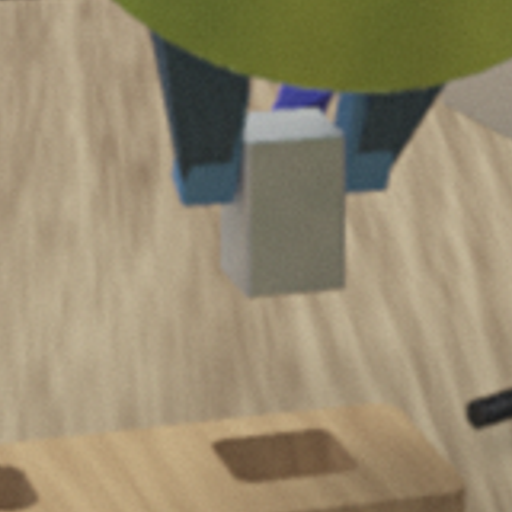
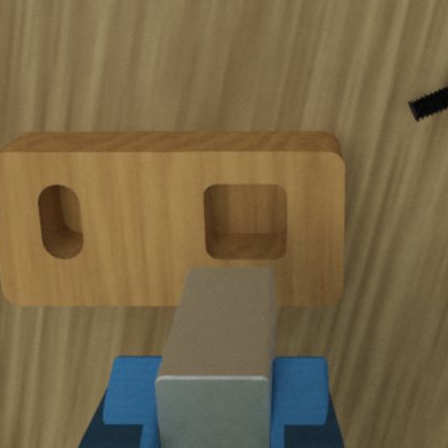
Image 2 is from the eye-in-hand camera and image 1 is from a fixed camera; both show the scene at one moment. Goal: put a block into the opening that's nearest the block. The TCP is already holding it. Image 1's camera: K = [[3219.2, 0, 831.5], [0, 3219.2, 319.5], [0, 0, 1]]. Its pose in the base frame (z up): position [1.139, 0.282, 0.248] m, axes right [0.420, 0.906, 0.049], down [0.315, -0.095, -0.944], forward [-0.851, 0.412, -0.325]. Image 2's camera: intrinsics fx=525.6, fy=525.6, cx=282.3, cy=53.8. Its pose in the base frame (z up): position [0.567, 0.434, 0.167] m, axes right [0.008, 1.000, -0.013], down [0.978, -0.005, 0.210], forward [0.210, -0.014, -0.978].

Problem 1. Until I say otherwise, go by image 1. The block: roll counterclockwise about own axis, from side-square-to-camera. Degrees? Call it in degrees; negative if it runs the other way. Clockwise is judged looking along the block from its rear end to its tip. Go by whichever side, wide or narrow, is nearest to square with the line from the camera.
15.6
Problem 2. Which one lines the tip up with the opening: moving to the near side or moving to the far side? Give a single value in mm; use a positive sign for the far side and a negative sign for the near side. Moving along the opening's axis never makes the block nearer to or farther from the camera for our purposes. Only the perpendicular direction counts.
0
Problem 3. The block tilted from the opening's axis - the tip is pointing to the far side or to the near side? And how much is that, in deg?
Far side, 0.5°
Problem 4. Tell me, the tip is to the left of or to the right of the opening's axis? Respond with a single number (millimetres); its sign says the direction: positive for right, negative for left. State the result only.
0
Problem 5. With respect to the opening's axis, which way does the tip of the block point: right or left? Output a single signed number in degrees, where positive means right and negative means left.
-0.2
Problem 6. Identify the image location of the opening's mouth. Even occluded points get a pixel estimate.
[284, 455]
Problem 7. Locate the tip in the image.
[282, 278]
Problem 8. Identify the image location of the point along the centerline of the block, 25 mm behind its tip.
[282, 135]
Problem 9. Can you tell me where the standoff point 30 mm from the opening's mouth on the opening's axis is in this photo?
[283, 289]
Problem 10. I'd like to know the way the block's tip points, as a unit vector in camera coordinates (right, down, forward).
[-0.05, 0.94, 0.33]
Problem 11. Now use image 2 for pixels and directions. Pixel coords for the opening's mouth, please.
[245, 222]
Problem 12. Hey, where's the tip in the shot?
[232, 304]
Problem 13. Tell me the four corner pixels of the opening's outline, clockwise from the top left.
[202, 184], [286, 184], [287, 259], [206, 259]
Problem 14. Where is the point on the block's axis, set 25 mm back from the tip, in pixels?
[215, 414]
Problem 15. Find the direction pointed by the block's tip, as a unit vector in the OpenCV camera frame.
[0.01, -0.22, 0.98]
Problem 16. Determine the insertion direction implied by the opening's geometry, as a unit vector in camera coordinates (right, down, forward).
[0.01, -0.21, 0.98]
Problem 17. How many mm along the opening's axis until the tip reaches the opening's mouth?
32 mm
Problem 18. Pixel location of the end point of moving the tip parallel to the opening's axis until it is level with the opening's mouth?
[245, 221]
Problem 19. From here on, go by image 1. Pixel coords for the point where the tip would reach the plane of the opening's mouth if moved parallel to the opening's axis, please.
[283, 454]
